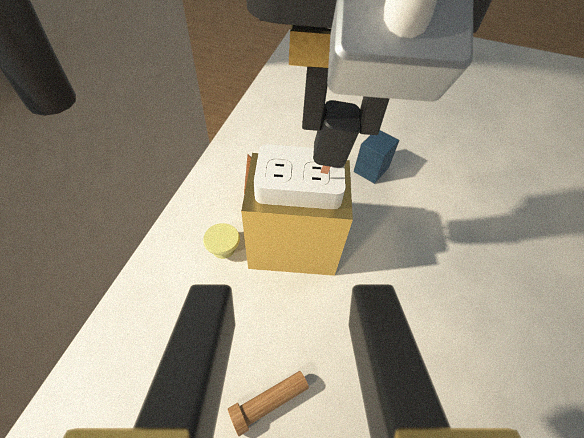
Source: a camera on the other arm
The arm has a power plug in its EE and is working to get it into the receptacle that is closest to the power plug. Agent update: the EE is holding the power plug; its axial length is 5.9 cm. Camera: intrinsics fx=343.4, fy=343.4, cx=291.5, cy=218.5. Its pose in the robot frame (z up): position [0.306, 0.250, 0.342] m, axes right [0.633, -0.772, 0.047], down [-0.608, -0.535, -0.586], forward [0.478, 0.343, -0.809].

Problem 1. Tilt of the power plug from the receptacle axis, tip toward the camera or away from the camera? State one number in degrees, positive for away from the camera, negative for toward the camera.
+6
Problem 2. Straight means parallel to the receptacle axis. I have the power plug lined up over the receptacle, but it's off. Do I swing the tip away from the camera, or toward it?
Toward the camera.
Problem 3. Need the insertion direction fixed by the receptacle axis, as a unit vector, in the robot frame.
[0.00, 0.00, -1.00]
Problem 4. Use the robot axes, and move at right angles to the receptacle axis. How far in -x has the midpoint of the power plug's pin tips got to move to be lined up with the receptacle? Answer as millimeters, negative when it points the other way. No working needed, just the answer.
+3.1
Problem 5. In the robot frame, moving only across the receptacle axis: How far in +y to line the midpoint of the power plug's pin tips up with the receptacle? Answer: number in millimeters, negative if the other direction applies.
+4.6
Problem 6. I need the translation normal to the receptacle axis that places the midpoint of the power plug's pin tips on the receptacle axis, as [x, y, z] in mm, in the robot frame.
[-3.1, 4.6, 0.0]
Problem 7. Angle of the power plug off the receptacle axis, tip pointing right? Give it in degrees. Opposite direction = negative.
-6
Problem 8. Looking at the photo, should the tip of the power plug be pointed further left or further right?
It should be pointed further right.
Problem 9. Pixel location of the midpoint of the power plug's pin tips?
(324, 167)
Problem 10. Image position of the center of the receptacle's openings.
(316, 173)
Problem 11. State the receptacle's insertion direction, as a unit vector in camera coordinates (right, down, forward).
[-0.05, 0.59, 0.81]
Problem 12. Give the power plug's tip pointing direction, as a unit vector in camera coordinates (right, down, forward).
[-0.14, 0.48, 0.87]
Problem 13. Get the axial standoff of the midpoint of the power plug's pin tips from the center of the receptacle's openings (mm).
8.3 mm
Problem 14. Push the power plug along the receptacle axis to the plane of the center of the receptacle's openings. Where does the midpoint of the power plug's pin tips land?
(323, 173)
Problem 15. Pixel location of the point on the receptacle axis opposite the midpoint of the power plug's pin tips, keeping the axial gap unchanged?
(317, 166)
